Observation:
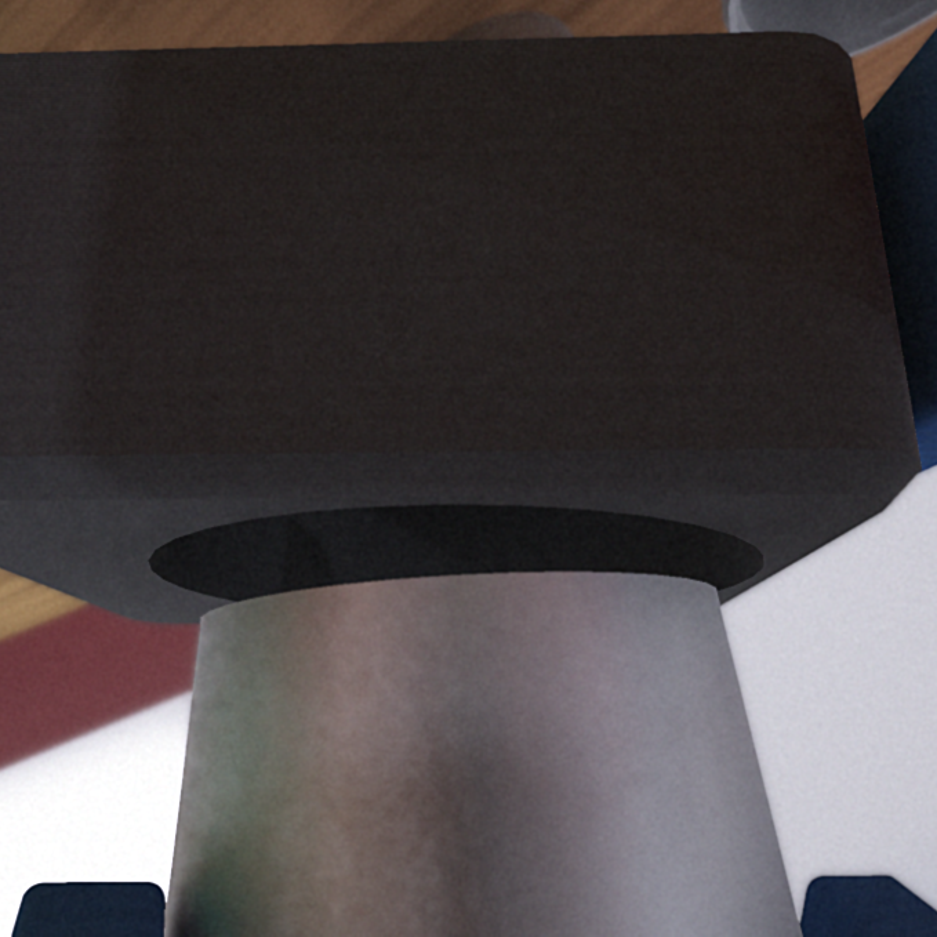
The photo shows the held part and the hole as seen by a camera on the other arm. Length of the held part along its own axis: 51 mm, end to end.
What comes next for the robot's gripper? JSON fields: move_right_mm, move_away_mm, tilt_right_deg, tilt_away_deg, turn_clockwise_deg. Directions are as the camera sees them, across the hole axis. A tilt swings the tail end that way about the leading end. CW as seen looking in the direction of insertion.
{"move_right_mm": -0.3, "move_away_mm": 6.4, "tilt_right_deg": -3, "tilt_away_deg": -2, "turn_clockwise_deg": 0}
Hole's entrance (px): [454, 578]
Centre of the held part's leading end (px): [457, 613]
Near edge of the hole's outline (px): [452, 504]
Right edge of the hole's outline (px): [750, 577]
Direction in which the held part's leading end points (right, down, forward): [-0.05, -0.96, 0.29]
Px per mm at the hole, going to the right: 10.8
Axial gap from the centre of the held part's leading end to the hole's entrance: 4.1 mm
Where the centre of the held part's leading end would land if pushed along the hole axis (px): [457, 565]
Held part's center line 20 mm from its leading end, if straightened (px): [459, 870]
